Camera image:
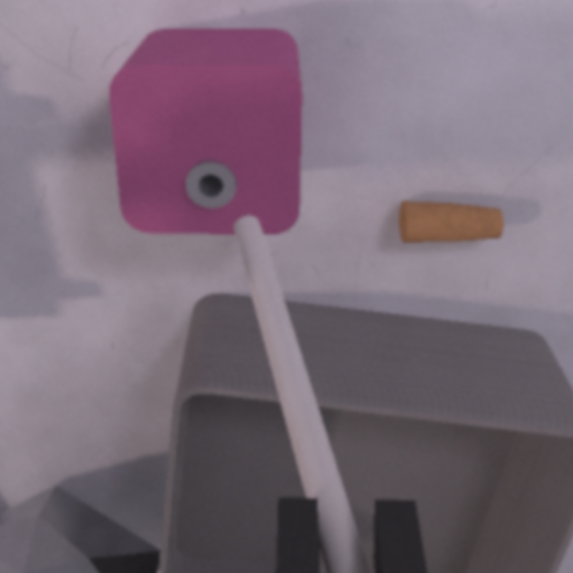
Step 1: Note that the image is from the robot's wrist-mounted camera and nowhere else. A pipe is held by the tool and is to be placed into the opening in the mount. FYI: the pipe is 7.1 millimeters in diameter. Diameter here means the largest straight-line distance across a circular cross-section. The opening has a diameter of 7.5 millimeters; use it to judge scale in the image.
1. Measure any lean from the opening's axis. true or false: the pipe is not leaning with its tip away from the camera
true
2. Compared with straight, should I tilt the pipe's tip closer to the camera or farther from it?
Farther from the camera.
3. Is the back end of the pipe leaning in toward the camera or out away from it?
away
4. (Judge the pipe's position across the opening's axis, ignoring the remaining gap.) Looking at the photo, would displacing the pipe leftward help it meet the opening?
Yes
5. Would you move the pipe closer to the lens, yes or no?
Yes
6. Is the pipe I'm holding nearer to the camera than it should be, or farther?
It's farther than it should be.
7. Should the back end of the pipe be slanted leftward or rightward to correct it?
It should be slanted leftward.
